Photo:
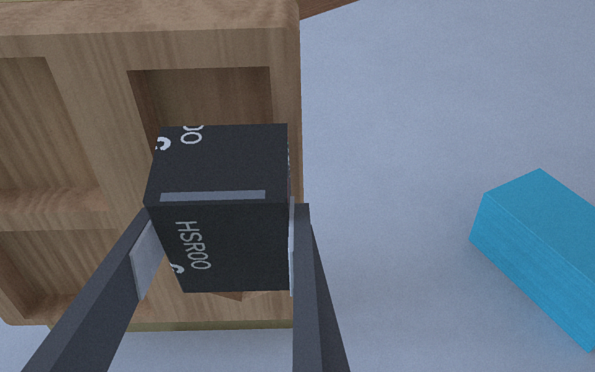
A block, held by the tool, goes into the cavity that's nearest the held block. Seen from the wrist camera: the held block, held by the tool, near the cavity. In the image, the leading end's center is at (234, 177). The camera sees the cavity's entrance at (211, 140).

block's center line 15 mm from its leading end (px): (231, 215)
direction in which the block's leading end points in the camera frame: [-0.02, -0.77, 0.64]
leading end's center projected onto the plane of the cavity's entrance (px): (238, 152)
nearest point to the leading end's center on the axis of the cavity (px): (206, 166)

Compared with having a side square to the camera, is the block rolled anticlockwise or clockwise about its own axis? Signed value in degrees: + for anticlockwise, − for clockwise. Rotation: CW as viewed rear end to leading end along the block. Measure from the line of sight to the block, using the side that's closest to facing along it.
10.6

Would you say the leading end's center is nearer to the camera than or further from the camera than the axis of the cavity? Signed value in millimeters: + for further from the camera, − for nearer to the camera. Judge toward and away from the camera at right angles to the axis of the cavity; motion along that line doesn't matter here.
3

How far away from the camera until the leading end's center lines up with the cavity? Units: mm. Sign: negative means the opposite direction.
-3

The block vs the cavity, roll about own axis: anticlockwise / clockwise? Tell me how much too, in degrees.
0.0°

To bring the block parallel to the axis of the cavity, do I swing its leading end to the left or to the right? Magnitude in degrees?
right, 1.9°

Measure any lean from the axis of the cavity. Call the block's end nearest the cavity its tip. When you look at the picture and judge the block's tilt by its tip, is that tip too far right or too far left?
The tip is too far left.

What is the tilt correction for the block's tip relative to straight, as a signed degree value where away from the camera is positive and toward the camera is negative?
+6.8°

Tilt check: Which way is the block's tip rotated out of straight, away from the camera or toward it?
The tip is rotated 6.8° toward the camera.
